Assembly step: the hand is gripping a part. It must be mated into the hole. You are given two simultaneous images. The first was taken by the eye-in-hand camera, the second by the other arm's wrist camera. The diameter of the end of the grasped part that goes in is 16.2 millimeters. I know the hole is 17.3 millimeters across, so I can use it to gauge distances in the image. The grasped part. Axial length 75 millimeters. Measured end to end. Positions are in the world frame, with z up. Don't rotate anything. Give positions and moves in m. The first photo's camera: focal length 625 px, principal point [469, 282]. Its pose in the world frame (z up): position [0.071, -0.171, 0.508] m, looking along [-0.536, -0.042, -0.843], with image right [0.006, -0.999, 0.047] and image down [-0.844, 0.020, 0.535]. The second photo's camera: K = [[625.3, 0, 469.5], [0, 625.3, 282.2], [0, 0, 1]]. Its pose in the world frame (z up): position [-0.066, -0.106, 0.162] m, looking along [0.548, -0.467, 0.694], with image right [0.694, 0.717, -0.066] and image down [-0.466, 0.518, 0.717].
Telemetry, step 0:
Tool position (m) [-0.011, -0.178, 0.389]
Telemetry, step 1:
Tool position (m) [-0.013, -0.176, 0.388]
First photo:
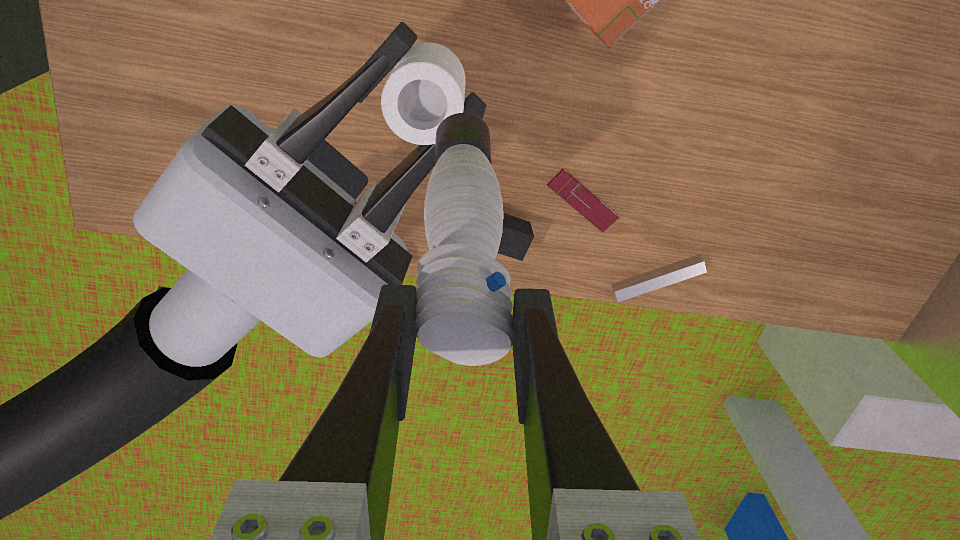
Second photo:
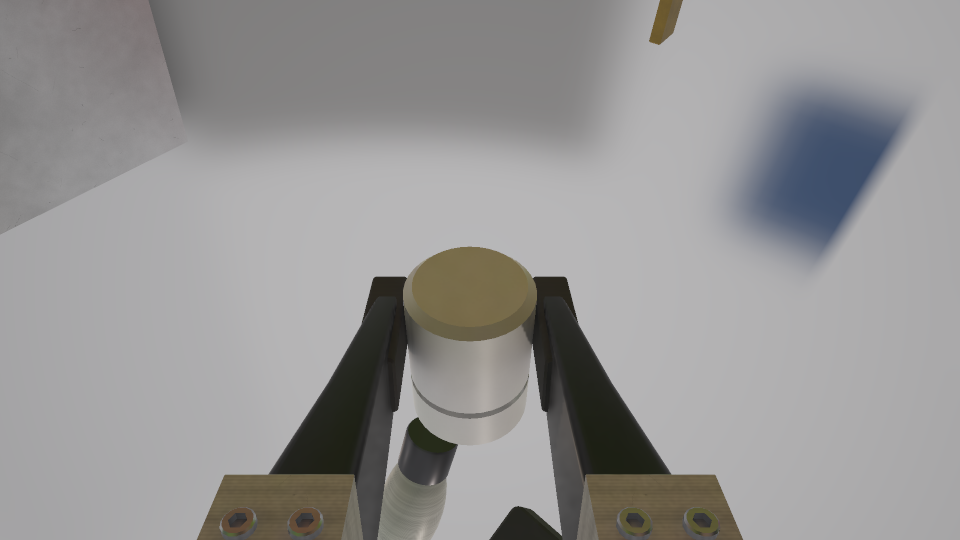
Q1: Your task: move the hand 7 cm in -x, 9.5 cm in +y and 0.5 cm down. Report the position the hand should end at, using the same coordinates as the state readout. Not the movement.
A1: [-0.083, -0.081, 0.383]
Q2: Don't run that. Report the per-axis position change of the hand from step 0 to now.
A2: [-0.002, 0.002, -0.001]
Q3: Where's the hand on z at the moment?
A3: 0.388 m
